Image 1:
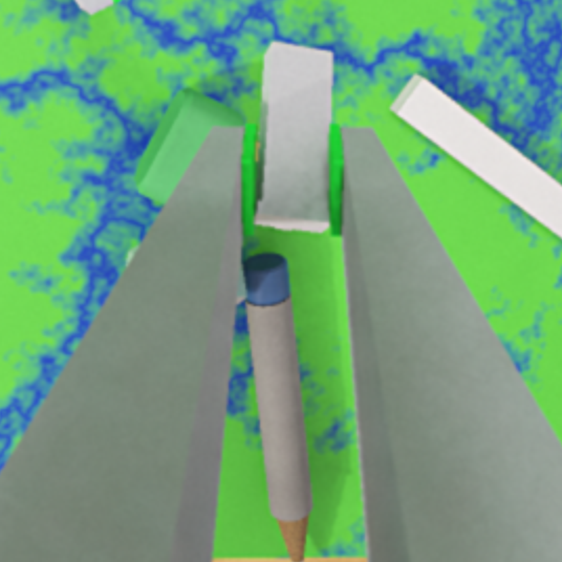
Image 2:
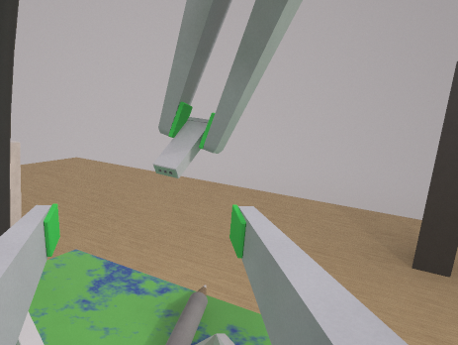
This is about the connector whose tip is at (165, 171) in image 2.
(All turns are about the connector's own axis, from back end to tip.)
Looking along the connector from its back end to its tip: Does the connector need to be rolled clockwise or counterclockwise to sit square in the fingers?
Counterclockwise
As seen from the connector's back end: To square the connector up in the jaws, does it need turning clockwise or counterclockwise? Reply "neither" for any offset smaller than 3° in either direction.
Counterclockwise
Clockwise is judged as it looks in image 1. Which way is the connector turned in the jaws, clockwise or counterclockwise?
Clockwise
